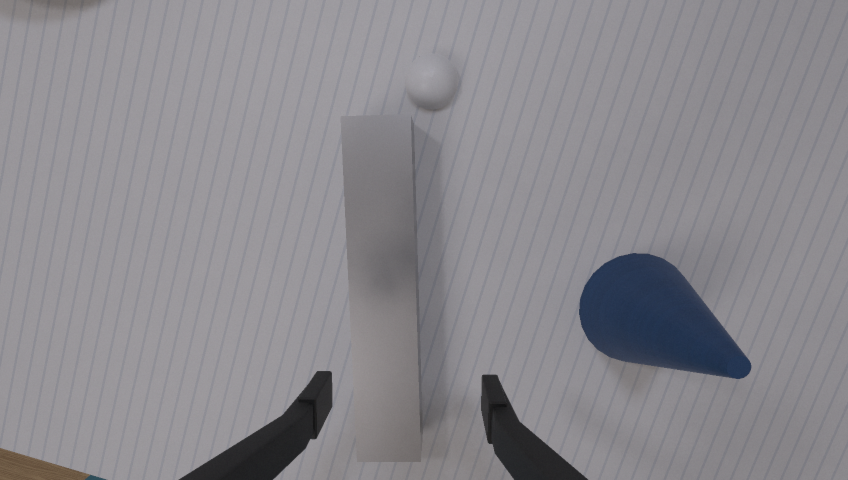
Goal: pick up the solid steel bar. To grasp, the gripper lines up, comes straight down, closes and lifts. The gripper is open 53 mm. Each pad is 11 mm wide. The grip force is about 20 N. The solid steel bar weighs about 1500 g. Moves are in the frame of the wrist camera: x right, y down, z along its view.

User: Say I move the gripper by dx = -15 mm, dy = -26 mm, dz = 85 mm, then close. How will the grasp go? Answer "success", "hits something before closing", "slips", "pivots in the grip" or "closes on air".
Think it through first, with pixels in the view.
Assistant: Open fingertips: [339, 288] and [433, 290]
Their height above the table: 12 mm
Way in: clear.
The fingers overlap it by 16 mm from their tips.
Width at the pads: 35 mm
Once gripped, the pads press on it head-on.
Weight: about 1500 g
Center of mass: [385, 290], 0 mm horizontally from the middle of where it's gripped
The pads can hold that.
Answer: success

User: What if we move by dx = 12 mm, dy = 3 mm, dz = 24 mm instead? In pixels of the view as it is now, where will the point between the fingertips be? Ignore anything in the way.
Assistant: [439, 375]

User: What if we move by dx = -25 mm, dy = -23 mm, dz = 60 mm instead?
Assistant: [362, 301]

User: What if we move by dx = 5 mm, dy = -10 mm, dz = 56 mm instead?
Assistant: [422, 329]

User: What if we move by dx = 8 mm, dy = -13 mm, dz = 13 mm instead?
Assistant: [429, 345]

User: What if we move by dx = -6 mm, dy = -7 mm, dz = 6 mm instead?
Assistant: [392, 365]

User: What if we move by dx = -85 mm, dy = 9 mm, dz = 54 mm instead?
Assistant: [236, 369]

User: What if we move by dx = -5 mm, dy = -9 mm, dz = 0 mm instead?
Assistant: [392, 366]

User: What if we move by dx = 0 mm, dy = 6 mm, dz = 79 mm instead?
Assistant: [412, 349]
